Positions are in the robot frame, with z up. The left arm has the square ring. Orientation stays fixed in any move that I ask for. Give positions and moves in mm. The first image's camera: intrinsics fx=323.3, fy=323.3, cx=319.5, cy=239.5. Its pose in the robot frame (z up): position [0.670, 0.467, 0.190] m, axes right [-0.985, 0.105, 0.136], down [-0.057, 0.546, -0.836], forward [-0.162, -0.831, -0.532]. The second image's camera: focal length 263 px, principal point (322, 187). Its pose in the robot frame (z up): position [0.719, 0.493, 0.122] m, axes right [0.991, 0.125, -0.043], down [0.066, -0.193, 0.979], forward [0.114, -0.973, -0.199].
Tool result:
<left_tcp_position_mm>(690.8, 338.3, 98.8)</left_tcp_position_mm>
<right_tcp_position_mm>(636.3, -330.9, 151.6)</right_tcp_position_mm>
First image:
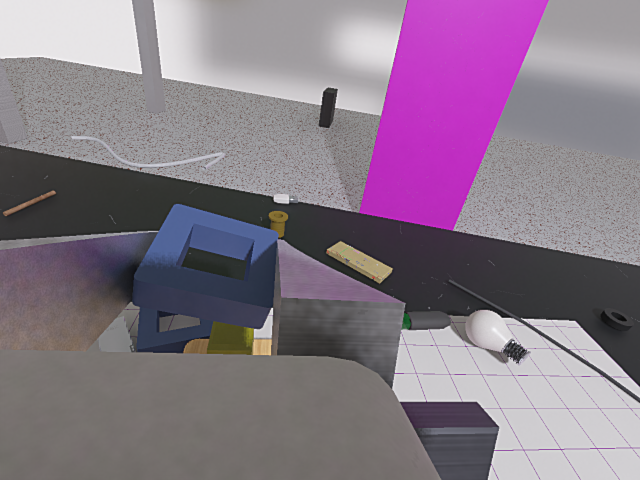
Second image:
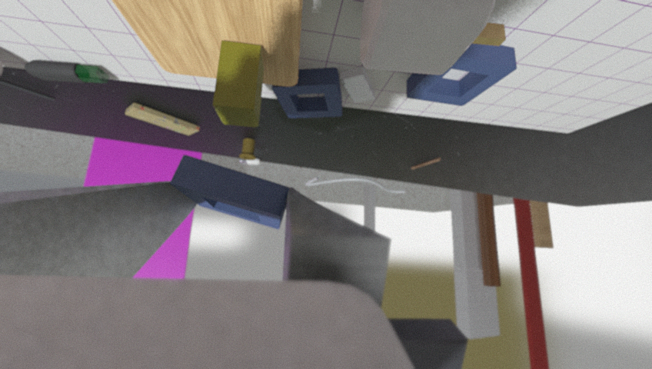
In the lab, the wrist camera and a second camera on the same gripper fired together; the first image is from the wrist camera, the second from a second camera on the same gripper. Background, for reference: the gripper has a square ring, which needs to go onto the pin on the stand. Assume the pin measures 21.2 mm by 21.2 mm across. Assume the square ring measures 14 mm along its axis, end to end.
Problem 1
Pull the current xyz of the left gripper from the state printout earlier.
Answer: (690.8, 338.3, 98.8)
